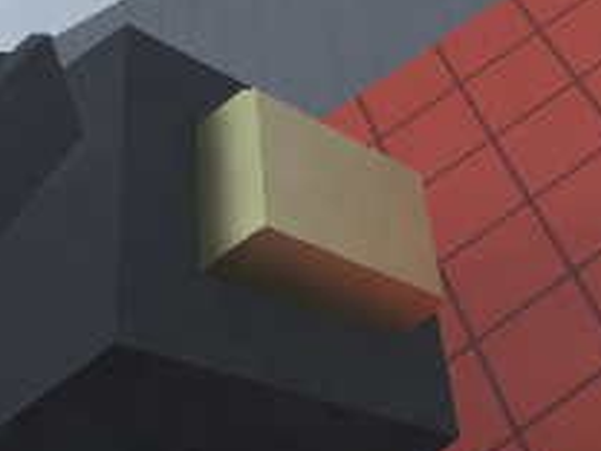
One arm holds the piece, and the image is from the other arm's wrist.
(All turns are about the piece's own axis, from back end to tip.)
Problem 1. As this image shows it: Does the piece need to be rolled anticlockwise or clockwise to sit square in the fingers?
clockwise
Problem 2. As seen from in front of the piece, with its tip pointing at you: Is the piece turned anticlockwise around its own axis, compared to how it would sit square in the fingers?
yes
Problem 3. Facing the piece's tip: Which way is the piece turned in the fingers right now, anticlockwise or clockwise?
anticlockwise
